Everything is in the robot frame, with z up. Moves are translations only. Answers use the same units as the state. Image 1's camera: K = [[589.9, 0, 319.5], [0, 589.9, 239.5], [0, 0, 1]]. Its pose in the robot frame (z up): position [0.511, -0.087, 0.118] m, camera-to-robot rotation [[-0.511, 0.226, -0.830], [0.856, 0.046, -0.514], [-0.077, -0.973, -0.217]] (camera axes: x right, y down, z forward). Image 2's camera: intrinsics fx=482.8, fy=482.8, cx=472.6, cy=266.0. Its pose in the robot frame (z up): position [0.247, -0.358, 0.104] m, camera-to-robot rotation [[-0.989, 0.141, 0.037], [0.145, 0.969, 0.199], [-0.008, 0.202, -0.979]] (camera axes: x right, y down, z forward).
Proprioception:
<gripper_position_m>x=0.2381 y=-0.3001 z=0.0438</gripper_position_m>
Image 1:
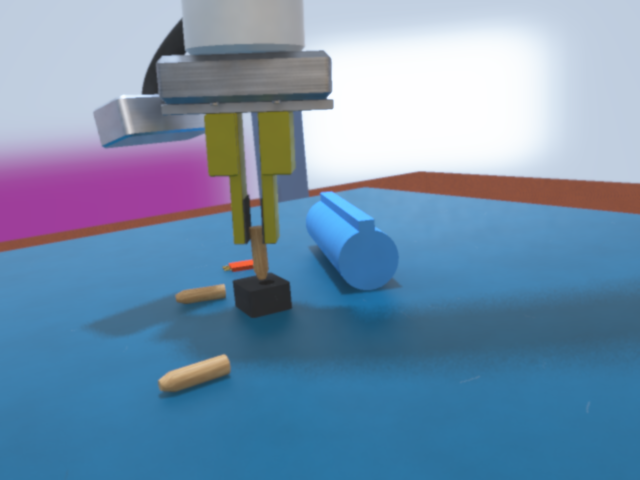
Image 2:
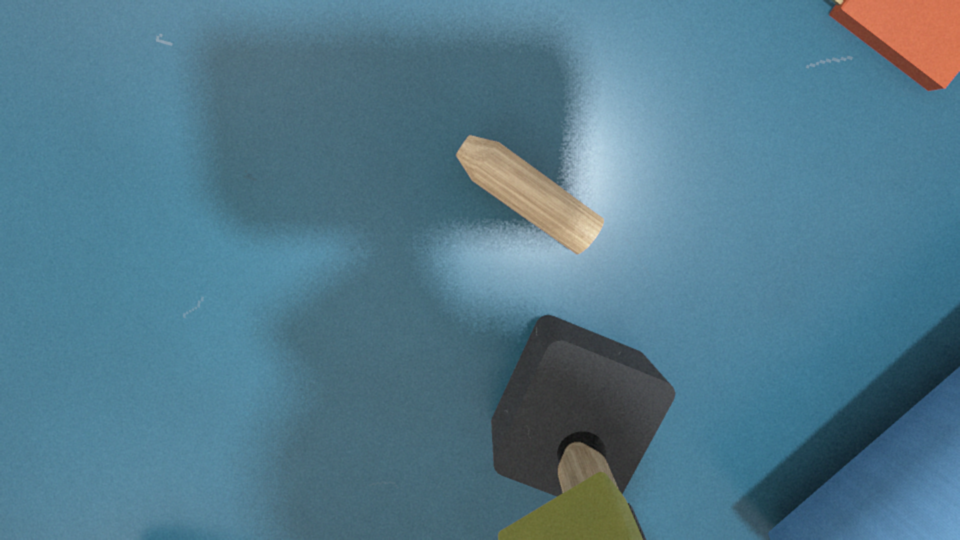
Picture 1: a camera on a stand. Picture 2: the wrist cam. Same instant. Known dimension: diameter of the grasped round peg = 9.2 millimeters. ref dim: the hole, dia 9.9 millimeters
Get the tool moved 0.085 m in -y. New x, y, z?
x=0.2381 y=-0.3851 z=0.0438
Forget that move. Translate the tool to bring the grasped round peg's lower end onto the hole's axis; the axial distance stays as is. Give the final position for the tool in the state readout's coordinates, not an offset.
x=0.2368 y=-0.2979 z=0.0438
